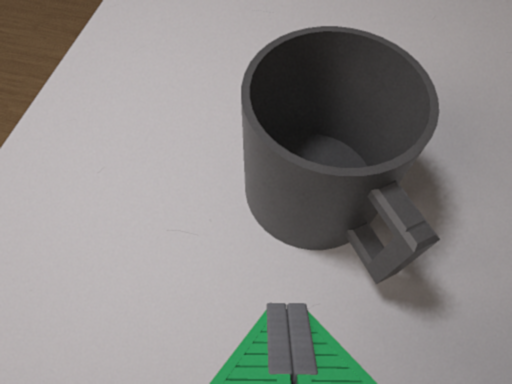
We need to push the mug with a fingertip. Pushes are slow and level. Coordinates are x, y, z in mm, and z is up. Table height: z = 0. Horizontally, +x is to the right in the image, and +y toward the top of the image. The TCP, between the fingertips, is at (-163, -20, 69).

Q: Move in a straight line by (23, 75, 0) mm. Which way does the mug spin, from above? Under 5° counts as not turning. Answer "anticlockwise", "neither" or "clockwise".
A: neither

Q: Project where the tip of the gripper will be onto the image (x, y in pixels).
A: (334, 135)

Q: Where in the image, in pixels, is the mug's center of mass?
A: (326, 164)

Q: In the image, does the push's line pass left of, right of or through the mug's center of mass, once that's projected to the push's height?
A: Through it

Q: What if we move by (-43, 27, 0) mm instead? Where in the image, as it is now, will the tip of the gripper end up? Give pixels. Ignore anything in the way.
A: (164, 242)

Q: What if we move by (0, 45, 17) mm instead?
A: (284, 175)

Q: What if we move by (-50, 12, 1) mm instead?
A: (135, 284)

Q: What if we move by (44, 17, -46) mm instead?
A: (371, 298)

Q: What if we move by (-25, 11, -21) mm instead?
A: (216, 300)

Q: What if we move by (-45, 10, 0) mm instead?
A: (149, 291)
